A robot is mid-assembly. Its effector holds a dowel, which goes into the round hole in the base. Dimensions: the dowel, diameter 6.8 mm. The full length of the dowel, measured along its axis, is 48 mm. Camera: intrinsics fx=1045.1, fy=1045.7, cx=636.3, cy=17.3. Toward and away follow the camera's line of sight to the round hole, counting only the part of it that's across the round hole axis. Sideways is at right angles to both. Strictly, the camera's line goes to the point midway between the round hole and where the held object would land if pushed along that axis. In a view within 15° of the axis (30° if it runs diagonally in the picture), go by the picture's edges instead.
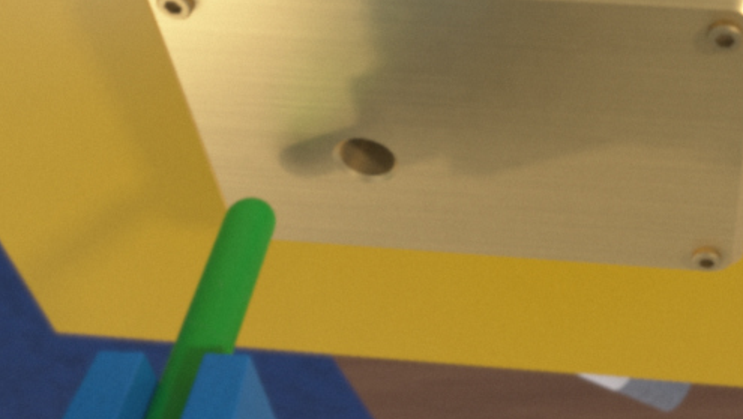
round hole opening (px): [365, 161]
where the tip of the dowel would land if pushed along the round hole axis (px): [270, 173]

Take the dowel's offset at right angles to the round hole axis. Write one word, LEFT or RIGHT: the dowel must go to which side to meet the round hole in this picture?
RIGHT

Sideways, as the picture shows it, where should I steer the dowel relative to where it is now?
Further right
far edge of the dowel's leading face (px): [254, 209]
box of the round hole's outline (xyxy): [337, 141, 393, 179]
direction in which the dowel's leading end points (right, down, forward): [0.01, -0.65, 0.76]
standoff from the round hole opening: 5.4 mm
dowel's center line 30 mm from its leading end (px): [182, 406]
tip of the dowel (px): [256, 203]
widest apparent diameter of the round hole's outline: 57 px
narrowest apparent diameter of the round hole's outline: 36 px

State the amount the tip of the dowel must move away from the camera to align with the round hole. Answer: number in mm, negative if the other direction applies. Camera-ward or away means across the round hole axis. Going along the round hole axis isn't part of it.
-9.7

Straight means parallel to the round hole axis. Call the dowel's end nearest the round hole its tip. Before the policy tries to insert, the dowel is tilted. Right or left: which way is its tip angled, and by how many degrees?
Left, 4 degrees

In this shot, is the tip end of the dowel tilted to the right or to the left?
It's tilted to the left.
